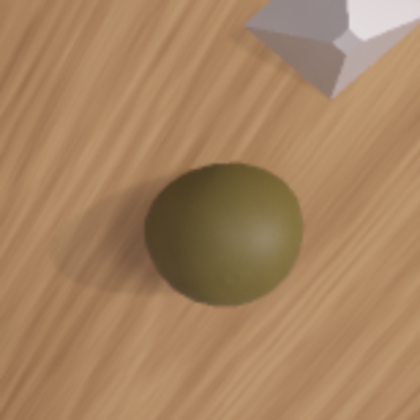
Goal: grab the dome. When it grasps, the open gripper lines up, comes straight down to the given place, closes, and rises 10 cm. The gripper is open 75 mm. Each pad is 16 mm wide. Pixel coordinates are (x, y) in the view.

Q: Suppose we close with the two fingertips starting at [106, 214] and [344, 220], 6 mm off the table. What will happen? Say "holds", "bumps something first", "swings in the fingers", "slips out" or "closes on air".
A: holds
